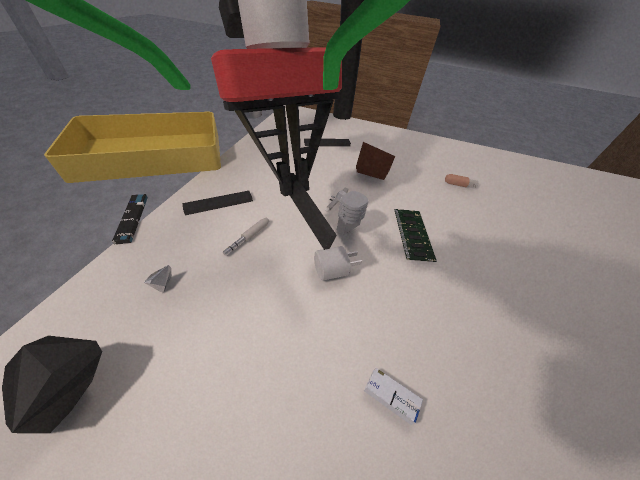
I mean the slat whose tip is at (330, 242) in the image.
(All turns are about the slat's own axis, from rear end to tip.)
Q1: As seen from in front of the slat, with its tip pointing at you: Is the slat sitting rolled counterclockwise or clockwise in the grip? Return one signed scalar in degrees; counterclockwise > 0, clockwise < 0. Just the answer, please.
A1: -11
